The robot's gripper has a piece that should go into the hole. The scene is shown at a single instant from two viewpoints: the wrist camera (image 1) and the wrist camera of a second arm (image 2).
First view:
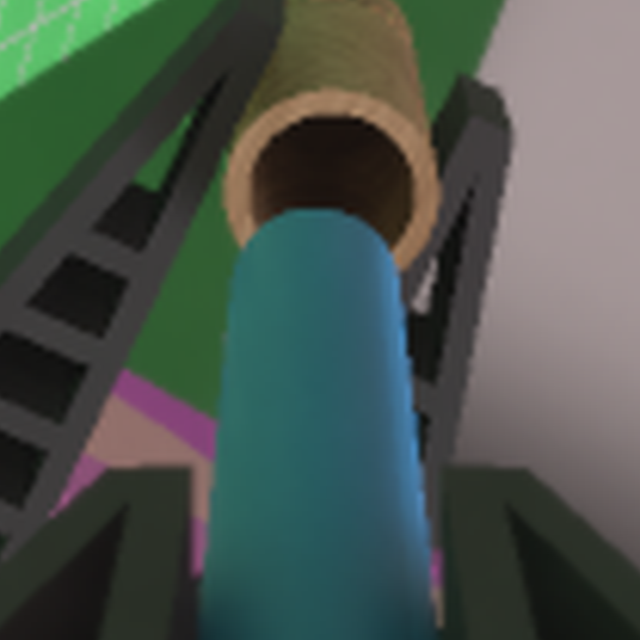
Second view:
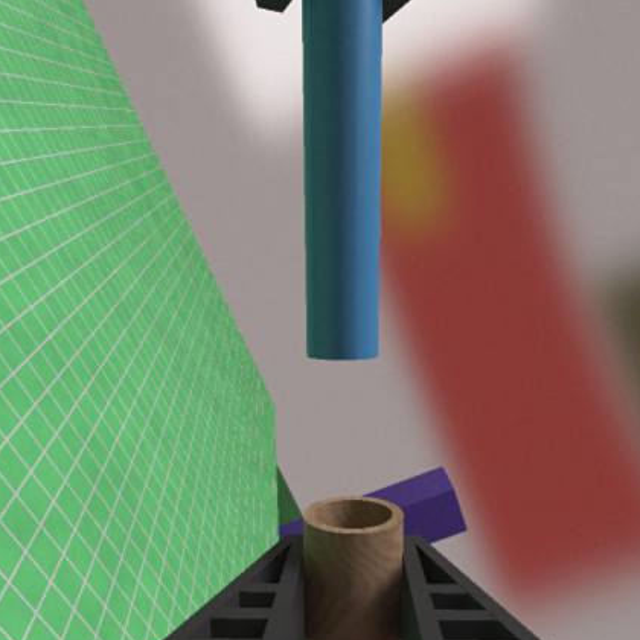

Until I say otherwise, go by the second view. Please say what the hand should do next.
Move the piece 1.5 mm to the right. Then slide it straight in.
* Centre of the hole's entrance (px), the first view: [331, 194]
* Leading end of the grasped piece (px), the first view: [315, 288]
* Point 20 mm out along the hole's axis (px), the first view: [334, 289]
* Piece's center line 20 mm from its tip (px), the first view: [316, 417]
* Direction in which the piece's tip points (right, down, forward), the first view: [0.05, -0.22, 0.97]
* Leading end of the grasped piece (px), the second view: [342, 356]
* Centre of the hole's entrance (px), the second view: [353, 513]
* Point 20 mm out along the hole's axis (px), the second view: [353, 378]
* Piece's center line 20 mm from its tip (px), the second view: [342, 204]
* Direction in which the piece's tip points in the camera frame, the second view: [0.00, 0.98, 0.22]
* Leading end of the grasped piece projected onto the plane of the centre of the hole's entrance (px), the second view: [342, 512]
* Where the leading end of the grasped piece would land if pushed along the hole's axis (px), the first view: [314, 178]
